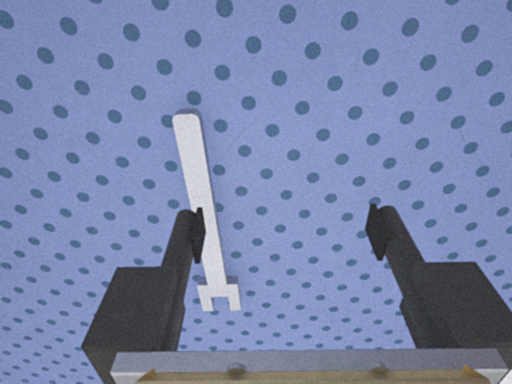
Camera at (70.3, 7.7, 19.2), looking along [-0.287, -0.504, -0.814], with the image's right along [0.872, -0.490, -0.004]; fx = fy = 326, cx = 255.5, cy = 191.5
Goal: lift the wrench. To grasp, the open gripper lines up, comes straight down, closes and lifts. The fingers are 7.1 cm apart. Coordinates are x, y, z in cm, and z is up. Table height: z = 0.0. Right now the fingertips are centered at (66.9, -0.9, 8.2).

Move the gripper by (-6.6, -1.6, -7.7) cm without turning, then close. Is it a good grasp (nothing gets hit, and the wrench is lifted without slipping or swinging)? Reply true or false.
true

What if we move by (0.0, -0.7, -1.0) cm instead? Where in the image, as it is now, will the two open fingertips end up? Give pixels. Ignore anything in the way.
(215, 215) and (366, 212)

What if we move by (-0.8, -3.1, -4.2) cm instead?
(231, 214) and (350, 212)

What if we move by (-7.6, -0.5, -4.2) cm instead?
(116, 227) and (230, 224)

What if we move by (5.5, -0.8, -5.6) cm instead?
(309, 124) and (441, 121)

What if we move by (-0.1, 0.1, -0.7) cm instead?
(204, 208) and (360, 205)

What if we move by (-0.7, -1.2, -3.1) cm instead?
(214, 201) and (346, 199)

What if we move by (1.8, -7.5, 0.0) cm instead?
(311, 300) and (444, 298)
